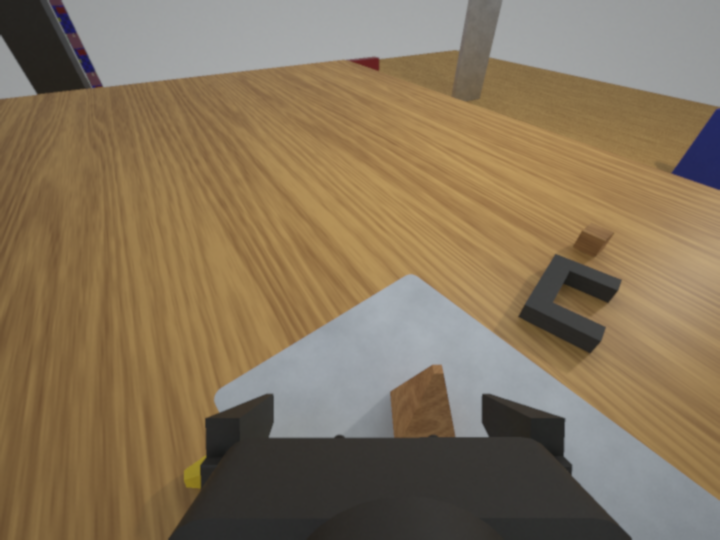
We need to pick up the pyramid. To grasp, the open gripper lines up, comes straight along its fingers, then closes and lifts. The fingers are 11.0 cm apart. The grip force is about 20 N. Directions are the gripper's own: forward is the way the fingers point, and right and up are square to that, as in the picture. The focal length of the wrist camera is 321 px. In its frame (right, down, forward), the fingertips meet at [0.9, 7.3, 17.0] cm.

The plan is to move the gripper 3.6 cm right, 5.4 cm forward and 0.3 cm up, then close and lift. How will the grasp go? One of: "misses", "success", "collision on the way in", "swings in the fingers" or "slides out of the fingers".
success

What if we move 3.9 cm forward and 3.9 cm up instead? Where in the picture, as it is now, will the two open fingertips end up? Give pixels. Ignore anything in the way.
[289, 319] and [459, 319]
